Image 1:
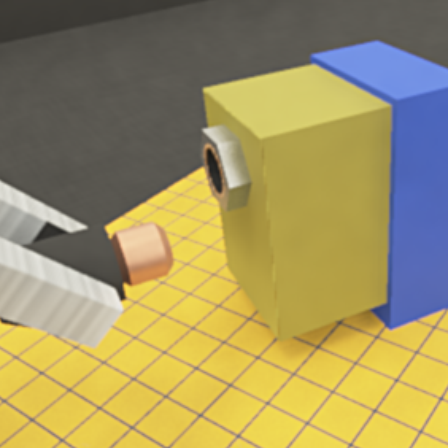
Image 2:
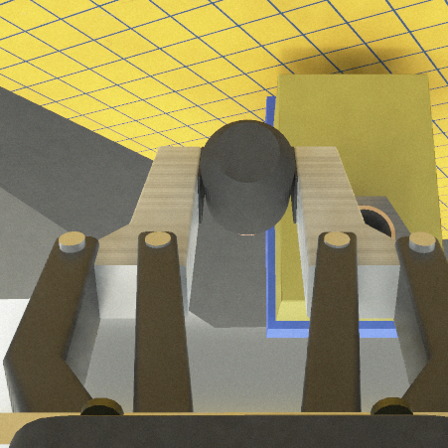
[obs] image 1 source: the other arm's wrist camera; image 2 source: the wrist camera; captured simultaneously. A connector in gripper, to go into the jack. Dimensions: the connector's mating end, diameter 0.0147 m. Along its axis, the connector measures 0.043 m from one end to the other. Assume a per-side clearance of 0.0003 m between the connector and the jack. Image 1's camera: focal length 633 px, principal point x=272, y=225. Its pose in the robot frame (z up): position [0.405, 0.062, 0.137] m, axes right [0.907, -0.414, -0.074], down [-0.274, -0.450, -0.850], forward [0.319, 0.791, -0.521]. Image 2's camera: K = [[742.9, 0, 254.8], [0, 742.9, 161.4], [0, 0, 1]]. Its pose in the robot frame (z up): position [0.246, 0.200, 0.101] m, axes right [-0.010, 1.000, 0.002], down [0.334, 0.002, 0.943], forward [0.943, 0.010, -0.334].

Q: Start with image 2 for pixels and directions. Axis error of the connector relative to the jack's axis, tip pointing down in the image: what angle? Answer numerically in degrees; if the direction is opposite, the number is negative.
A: 0.0
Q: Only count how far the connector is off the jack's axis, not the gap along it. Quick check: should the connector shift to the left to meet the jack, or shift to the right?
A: It should shift to the right.
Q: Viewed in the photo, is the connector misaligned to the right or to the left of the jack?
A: Left
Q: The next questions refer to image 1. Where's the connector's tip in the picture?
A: x=167, y=246
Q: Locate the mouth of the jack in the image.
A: x=214, y=171
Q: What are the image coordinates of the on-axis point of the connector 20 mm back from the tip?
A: x=90, y=269
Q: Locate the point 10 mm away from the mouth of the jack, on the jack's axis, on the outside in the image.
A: x=183, y=178
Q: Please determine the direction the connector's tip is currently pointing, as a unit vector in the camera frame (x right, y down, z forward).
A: [0.91, -0.27, 0.32]
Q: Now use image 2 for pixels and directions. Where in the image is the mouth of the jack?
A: x=365, y=234
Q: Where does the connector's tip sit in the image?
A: x=247, y=209
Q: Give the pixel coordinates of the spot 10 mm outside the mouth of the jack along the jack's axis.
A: x=370, y=225
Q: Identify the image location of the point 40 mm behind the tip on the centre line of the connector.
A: x=247, y=157
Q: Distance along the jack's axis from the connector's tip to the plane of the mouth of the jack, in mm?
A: 25.4 mm
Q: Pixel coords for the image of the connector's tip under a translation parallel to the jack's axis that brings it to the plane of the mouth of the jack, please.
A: x=247, y=233
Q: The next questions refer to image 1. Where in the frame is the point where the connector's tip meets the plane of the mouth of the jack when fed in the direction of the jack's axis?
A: x=257, y=219
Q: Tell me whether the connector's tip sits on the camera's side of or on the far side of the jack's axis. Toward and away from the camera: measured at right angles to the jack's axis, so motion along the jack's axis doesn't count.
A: Camera's side
